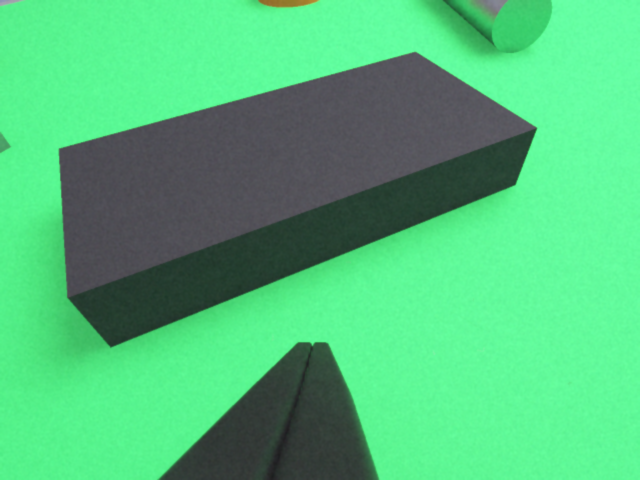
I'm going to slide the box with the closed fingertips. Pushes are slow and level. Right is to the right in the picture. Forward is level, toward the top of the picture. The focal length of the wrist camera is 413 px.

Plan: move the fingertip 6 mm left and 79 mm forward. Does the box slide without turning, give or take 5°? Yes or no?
Yes

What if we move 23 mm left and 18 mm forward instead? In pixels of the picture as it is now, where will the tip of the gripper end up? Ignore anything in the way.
(243, 313)

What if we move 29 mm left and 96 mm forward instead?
(252, 169)

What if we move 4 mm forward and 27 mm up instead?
(306, 300)
